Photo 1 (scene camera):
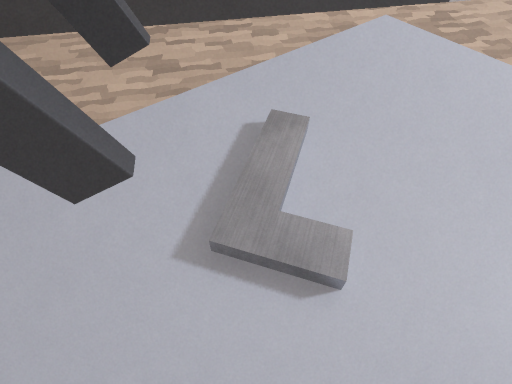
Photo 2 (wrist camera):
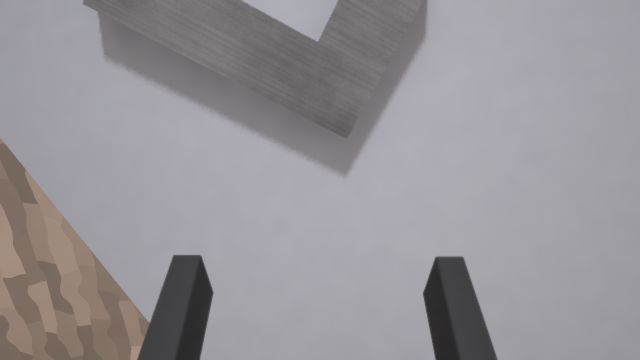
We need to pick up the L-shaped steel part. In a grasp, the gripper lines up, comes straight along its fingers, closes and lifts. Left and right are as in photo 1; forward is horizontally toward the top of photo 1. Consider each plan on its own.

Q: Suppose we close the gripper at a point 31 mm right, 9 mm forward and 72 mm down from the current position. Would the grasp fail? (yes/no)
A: yes

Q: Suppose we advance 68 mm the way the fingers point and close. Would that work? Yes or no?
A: No

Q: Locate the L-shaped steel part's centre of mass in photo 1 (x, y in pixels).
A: (276, 190)

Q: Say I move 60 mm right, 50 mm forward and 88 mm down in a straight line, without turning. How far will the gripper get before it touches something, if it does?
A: About 92 mm

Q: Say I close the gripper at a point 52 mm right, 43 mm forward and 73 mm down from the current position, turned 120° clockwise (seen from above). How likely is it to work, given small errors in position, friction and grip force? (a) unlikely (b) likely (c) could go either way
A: b

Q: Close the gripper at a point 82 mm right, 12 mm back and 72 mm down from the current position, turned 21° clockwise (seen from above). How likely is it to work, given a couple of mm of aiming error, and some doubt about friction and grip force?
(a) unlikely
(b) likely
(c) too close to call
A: c

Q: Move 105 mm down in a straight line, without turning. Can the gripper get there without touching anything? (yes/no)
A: no

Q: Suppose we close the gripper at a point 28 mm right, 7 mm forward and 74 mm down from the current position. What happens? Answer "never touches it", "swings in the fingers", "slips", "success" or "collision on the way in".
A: slips

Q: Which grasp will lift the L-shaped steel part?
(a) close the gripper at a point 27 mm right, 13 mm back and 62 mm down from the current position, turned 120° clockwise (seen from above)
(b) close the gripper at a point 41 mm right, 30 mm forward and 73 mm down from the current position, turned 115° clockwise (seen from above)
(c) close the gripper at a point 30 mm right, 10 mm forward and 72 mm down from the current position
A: (b)

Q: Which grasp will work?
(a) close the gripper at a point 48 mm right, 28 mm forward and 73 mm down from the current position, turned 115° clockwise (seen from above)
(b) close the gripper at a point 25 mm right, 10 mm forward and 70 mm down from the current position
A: (a)

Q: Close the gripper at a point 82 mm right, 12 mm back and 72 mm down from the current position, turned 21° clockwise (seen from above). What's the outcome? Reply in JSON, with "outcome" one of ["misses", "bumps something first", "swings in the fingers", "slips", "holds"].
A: {"outcome": "holds"}
